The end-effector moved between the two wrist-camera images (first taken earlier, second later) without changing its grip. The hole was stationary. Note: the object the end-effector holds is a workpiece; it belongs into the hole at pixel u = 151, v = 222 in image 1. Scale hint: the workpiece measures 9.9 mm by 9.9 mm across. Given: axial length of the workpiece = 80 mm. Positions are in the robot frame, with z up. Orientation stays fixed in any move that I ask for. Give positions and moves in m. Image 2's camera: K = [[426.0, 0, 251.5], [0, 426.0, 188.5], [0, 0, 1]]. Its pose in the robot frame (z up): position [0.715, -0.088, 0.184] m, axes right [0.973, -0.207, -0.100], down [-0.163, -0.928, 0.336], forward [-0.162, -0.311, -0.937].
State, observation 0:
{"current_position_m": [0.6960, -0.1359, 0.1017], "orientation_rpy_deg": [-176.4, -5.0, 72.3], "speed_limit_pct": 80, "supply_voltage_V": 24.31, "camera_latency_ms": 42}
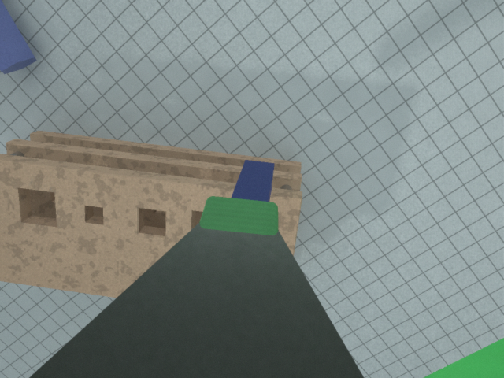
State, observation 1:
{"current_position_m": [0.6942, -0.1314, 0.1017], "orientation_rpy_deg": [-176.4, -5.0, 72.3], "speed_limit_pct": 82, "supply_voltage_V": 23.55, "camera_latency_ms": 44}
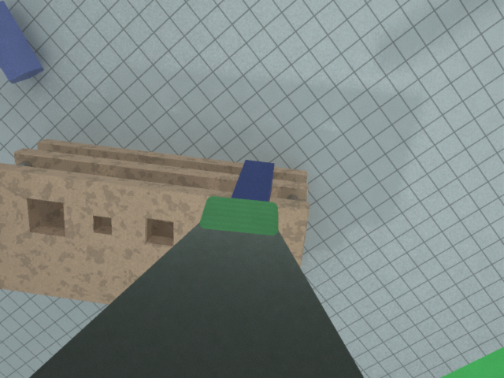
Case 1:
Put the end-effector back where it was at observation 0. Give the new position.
[0.6960, -0.1359, 0.1017]
